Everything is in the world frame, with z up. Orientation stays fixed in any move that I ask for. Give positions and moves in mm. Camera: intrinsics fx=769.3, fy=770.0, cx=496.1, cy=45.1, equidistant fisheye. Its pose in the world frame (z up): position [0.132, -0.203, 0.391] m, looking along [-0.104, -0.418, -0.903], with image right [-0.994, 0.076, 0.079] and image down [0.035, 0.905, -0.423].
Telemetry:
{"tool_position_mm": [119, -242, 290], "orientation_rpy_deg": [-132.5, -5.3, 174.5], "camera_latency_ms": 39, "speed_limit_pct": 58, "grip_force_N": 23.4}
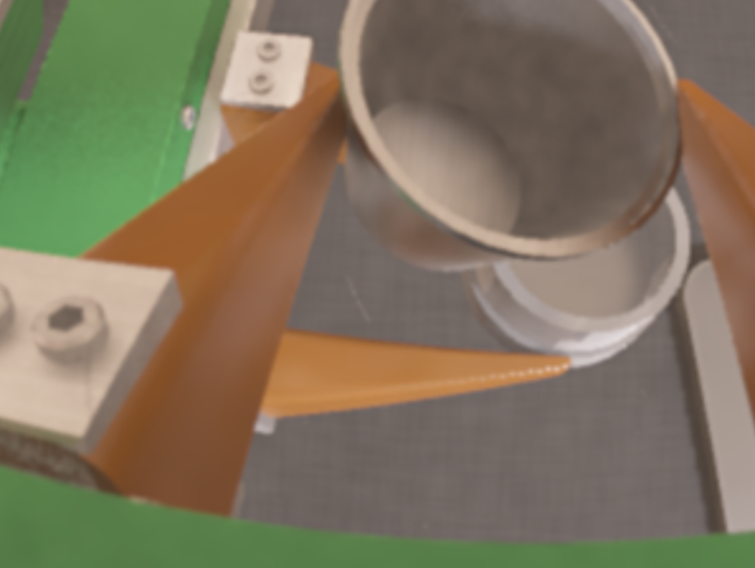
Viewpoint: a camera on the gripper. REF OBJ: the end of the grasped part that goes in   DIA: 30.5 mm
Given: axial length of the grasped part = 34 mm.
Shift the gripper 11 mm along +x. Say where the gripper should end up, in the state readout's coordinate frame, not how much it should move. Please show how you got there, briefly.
Now at [119, -242, 290]
Move by [11, 0, 0]
x: 119 + 11 = 130
y: -242 + 0 = -242
z: 290 + 0 = 290
=> [130, -242, 290]
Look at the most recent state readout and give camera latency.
39 ms
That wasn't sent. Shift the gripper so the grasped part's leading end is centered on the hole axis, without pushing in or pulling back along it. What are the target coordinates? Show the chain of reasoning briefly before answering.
Now at [119, -242, 290]
Move by [-29, 4, -2]
x: 119 - 29 = 90
y: -242 + 4 = -238
z: 290 - 2 = 288
=> [90, -238, 288]
